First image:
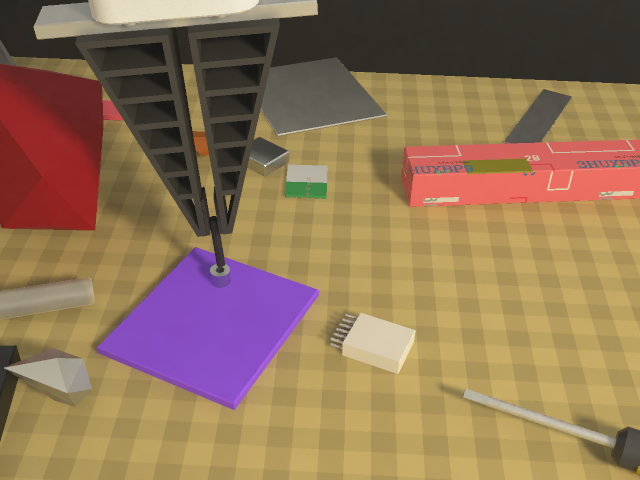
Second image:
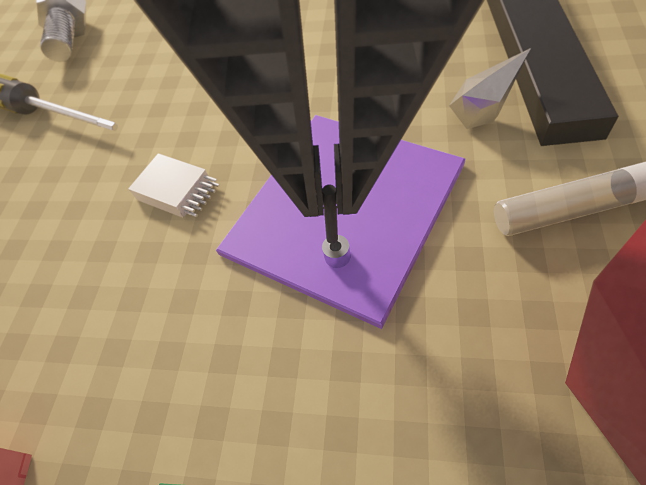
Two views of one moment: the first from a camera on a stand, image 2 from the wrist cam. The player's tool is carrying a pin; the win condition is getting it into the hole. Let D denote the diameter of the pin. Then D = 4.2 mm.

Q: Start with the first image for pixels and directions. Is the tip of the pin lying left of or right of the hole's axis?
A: right
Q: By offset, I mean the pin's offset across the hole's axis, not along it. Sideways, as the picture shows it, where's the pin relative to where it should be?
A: Too far right
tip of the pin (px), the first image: [221, 264]
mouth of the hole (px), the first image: [219, 269]
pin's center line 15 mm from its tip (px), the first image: [216, 240]
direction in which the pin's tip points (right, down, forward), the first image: [0.05, 0.78, 0.62]
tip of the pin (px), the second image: [332, 238]
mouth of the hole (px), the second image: [335, 246]
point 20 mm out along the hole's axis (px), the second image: [329, 214]
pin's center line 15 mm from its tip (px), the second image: [330, 214]
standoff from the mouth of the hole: 4.1 mm
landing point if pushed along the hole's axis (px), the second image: [333, 244]
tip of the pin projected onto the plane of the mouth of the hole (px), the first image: [221, 270]
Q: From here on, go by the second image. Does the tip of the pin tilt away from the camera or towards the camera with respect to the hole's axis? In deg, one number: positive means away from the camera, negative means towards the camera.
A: 1
